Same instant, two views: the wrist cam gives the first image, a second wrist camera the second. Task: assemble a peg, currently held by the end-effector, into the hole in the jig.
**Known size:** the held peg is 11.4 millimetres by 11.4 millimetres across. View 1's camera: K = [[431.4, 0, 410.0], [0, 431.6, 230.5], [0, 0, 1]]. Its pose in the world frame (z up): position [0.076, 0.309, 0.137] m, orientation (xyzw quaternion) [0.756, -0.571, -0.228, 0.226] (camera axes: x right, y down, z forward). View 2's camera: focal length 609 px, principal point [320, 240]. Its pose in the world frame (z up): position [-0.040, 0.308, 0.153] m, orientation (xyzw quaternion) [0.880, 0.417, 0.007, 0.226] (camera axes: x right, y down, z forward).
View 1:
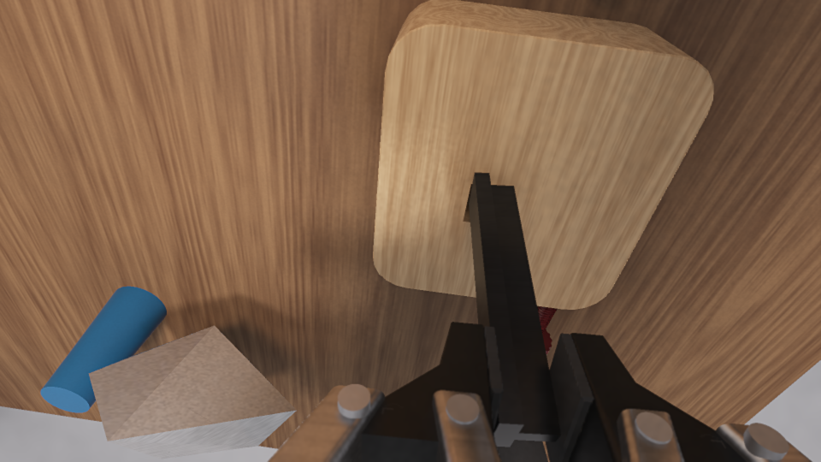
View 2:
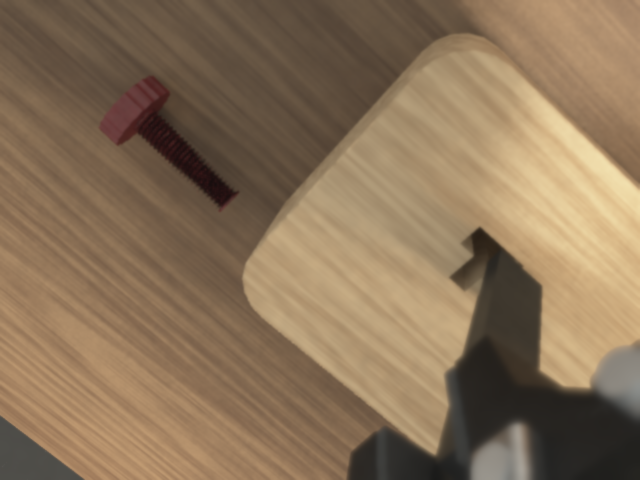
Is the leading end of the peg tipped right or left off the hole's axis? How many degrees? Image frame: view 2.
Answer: 8.4° right
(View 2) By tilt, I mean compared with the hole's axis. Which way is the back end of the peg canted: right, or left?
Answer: It's canted left.
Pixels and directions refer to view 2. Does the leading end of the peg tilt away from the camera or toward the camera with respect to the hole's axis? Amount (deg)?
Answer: 5.4° away
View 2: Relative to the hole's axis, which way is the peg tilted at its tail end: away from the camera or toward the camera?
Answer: toward
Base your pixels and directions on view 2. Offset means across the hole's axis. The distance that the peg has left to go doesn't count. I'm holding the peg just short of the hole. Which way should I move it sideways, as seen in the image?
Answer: Left.
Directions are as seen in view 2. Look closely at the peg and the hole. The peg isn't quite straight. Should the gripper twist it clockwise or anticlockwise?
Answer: clockwise
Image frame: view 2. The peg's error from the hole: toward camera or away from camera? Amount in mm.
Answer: Away from camera, 4.7 mm.
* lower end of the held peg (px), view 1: [492, 189]
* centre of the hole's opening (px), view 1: [489, 206]
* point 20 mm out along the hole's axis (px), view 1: [494, 250]
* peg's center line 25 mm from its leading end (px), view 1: [501, 259]
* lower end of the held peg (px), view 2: [502, 284]
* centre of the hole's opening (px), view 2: [478, 265]
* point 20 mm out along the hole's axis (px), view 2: [485, 314]
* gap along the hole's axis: 0.0010 m
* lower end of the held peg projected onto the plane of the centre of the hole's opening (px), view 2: [501, 282]
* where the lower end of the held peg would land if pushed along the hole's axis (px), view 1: [491, 187]
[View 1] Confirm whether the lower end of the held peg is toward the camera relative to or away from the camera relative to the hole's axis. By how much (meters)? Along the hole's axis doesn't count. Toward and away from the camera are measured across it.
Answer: 0.0061 m toward
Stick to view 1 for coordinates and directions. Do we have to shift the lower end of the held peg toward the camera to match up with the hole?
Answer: no
